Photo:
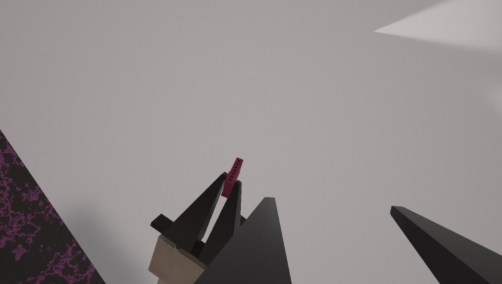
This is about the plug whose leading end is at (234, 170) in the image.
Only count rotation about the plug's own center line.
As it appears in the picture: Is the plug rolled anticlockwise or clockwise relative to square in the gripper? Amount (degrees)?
Anticlockwise, 11°
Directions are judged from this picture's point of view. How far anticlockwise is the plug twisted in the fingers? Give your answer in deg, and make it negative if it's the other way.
11
